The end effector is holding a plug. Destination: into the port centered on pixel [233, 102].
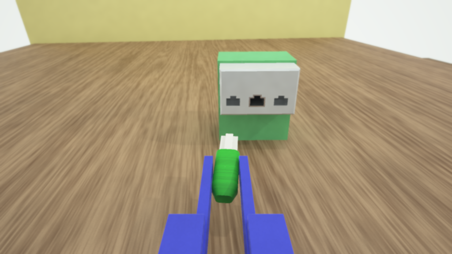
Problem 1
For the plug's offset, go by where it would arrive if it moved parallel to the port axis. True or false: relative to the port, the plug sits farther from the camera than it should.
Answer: True

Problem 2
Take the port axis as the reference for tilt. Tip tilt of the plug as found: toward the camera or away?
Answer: As found, the tip is tilted 14° toward the camera.

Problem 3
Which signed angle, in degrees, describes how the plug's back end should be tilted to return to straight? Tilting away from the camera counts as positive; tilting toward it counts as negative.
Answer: -14°

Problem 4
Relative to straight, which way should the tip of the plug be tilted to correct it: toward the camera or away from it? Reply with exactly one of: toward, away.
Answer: away

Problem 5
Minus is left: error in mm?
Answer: -4.1 mm

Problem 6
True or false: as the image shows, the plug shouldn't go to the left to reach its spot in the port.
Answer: True

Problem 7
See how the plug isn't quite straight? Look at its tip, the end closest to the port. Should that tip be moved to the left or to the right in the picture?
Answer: Left

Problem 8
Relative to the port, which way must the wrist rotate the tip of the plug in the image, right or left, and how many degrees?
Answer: Left, 5 degrees
